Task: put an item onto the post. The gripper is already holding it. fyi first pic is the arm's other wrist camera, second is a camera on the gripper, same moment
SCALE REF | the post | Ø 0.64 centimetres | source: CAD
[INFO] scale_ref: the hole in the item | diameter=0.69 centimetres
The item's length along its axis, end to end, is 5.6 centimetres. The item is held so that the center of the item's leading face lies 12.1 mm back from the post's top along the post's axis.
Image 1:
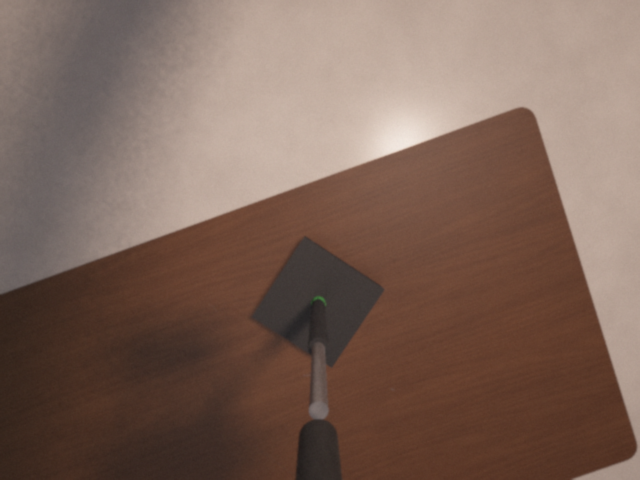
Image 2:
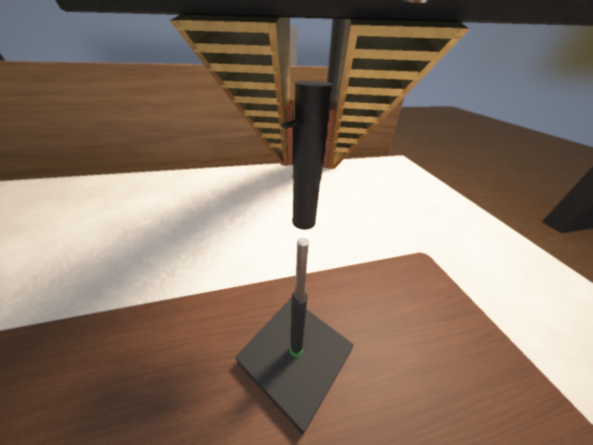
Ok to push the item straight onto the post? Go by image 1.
Yes. It's lined up and straight, so slide it straight on.
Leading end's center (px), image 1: (318, 437)
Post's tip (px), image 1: (318, 410)
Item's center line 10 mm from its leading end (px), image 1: (318, 465)
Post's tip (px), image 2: (303, 241)
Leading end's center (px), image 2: (303, 222)
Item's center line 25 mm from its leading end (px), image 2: (307, 174)
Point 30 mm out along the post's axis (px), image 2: (306, 189)
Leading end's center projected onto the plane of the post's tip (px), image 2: (302, 241)
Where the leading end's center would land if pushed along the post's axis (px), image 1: (318, 410)
